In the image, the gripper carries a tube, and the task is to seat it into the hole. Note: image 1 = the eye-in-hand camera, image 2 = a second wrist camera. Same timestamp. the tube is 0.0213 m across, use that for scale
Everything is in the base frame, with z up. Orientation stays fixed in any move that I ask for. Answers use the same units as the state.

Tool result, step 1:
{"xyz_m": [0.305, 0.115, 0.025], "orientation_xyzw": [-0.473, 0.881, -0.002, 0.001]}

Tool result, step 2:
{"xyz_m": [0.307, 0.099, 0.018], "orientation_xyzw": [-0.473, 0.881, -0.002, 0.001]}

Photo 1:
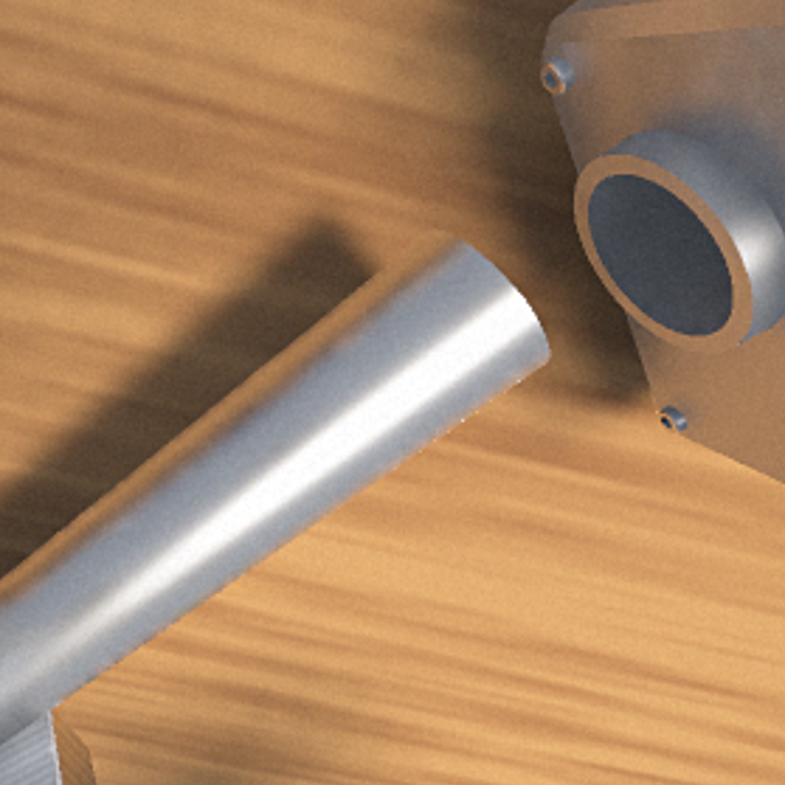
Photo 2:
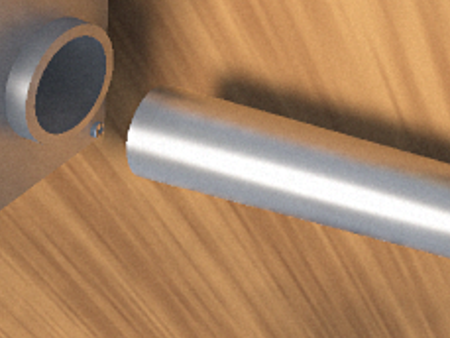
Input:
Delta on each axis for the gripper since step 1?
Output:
[0.002, -0.016, -0.007]

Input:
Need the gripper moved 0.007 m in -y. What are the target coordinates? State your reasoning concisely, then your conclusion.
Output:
Now at [0.307, 0.099, 0.018]
Move by [0.000, -0.007, 0.000]
x: 0.307 + 0.000 = 0.307
y: 0.099 - 0.007 = 0.092
z: 0.018 + 0.000 = 0.018
So: [0.307, 0.092, 0.018]
